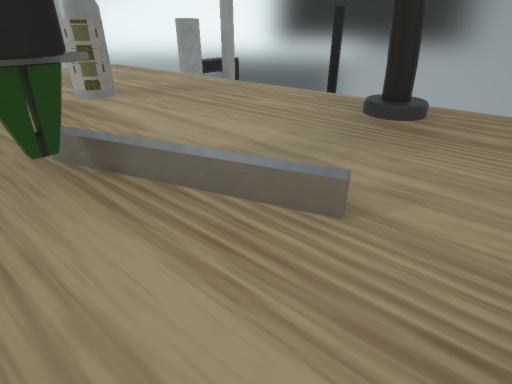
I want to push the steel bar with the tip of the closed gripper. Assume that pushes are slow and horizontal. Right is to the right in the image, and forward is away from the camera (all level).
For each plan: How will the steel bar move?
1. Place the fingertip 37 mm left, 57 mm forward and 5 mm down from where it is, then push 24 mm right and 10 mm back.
It slides along with almost no turn.
